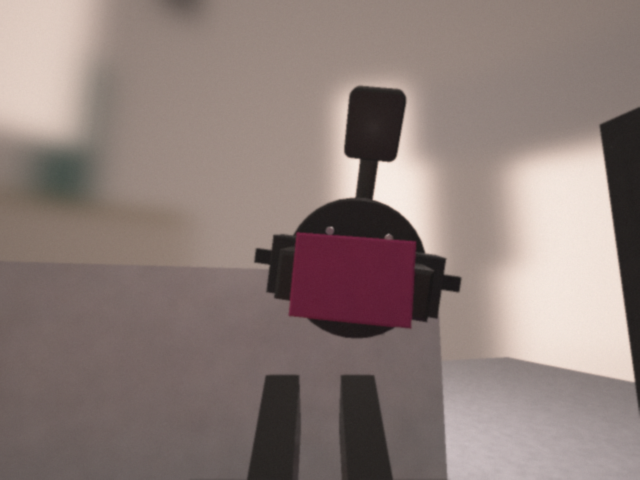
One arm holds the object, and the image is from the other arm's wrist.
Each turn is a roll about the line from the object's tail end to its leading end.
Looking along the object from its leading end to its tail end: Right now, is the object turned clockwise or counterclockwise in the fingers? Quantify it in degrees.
counterclockwise, 3 deg

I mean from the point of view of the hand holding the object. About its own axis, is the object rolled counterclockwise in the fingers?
no

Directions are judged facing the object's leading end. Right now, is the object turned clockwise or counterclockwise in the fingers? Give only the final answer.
counterclockwise

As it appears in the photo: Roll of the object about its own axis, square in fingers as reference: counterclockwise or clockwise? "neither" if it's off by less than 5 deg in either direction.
neither

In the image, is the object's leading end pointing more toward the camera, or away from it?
toward
